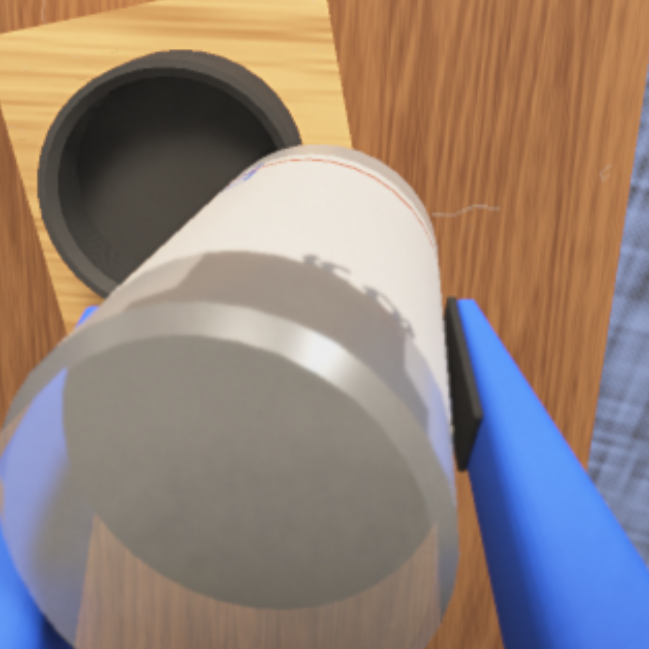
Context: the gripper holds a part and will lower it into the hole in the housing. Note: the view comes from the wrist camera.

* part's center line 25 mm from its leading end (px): (301, 303)
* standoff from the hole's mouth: 10.6 mm
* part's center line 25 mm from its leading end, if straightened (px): (321, 309)
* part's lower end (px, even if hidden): (320, 254)
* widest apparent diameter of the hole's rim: 235 px
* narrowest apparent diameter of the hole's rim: 221 px
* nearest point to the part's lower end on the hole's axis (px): (158, 211)
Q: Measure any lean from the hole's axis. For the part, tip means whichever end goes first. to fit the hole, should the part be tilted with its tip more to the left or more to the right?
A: left
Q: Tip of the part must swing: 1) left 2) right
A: 1
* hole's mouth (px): (169, 195)
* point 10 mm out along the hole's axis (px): (159, 210)
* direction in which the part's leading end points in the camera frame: [0.20, -0.25, 0.95]
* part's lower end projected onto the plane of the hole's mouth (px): (320, 236)
